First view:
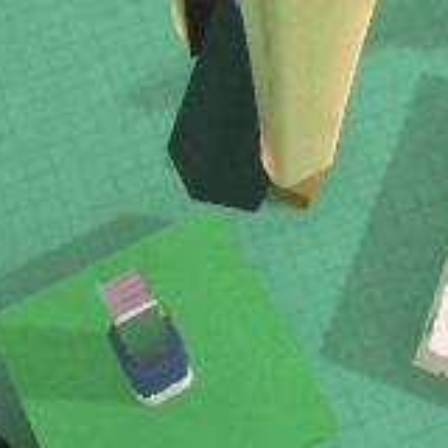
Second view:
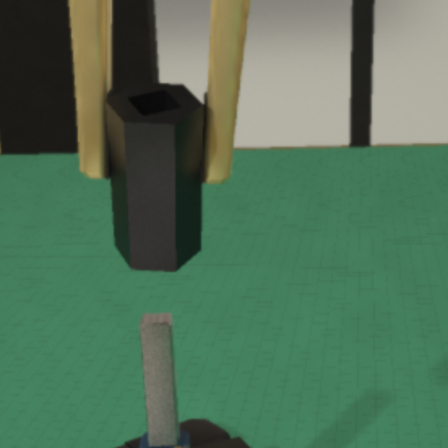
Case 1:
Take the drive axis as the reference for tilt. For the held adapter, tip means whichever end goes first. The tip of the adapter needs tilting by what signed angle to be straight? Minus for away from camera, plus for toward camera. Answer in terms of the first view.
-9°

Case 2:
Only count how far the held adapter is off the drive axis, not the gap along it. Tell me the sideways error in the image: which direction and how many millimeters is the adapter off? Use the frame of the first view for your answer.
Right, 24 mm

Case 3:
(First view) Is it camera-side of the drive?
No.

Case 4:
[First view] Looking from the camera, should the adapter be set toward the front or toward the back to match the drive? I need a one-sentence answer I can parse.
It should be set toward the front.

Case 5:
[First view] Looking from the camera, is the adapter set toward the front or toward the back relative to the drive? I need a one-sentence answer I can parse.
It is set toward the back.

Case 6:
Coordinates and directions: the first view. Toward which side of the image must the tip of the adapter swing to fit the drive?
Right

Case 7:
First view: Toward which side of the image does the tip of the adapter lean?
Left

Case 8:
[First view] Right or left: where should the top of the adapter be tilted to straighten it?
left

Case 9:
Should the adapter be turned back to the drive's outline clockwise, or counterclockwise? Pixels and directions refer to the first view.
clockwise
